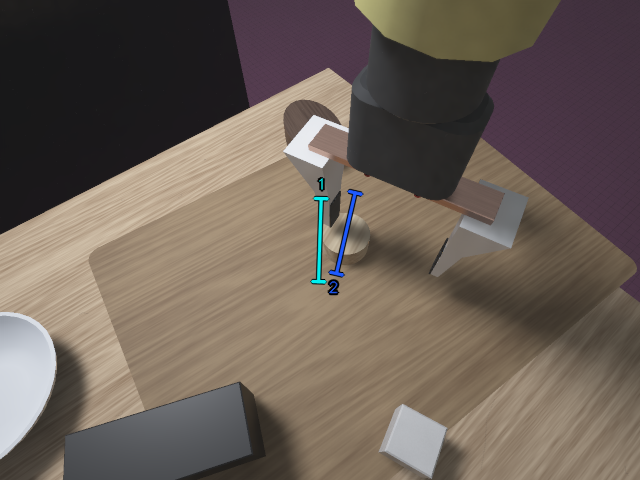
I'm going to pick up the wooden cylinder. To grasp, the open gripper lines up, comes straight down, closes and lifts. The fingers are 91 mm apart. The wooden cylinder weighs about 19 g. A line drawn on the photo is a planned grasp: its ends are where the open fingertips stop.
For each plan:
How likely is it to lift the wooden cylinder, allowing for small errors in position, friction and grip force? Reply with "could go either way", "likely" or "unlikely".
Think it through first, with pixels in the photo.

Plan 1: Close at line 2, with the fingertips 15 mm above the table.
Open fingertips: (336, 273) and (355, 192)
Way in: clear.
The fingers overlap it by 6 mm from their tips.
Width at the pads: 44 mm
Once gripped, the pads press on it head-on.
Weight: about 19 g
Center of mass: (345, 238), 0 mm horizontally from the middle of where it's gripped
The pads can hold that.
Answer: likely
